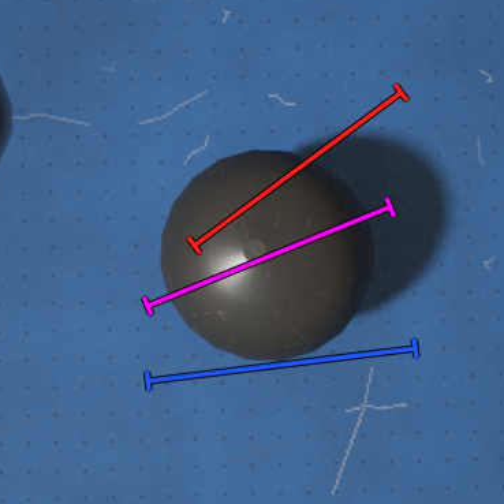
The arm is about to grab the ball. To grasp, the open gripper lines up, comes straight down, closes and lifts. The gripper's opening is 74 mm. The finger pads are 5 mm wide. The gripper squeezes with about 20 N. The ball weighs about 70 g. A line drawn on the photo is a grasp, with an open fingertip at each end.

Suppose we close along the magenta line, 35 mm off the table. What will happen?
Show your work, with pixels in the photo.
Open fingertips: (147, 306) and (390, 206)
Way in: clear.
The fingers overlap it by 26 mm from their tips.
Width at the pads: 59 mm
Once gripped, the pads press on it about 10° from head-on.
Weight: about 70 g
Center of mass: (269, 255), 1 mm horizontally from the middle of where it's gripped
The pads can hold that.
Answer: It's held firmly, and lifts cleanly.
